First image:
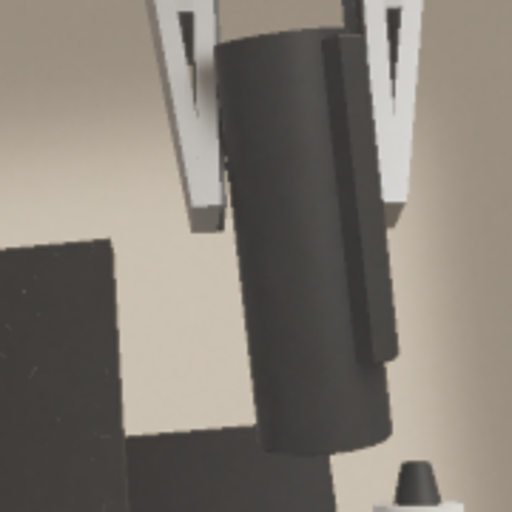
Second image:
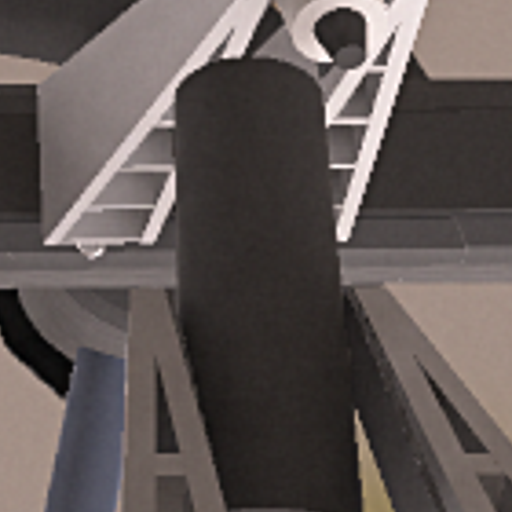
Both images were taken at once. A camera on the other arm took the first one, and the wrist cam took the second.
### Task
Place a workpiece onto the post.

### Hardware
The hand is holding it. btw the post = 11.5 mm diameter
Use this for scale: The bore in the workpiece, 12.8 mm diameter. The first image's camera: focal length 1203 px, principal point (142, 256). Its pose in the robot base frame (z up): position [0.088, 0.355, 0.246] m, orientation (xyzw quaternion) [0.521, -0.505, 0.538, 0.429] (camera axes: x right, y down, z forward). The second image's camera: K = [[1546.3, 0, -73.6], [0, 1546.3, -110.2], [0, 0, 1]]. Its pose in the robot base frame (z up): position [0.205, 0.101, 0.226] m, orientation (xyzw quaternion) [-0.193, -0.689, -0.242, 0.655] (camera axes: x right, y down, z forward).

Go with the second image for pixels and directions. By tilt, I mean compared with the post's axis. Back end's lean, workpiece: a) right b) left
b
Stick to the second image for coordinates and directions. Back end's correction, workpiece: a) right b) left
a
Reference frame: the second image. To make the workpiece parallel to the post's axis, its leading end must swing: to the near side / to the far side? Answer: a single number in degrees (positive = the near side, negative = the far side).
-8.4
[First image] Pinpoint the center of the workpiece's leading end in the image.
(325, 439)
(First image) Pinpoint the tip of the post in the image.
(415, 461)
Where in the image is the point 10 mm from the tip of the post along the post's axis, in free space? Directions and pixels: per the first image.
(412, 377)
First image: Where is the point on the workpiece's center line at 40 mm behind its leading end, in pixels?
(287, 95)
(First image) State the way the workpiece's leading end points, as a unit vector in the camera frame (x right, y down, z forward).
[0.12, 0.99, 0.06]
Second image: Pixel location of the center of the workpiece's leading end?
(247, 98)
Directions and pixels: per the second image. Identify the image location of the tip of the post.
(350, 58)
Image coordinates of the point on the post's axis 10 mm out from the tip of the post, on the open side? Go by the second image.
(373, 125)
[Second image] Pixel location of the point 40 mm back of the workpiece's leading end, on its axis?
(269, 470)
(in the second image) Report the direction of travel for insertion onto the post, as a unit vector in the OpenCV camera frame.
[-0.01, -0.59, 0.81]
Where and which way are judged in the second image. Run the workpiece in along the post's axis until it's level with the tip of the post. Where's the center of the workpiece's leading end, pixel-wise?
(243, 80)
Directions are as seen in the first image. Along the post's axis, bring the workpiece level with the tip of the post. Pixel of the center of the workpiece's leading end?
(326, 464)
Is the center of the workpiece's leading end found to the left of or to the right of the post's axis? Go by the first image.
left
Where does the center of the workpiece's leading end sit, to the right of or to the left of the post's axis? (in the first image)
left
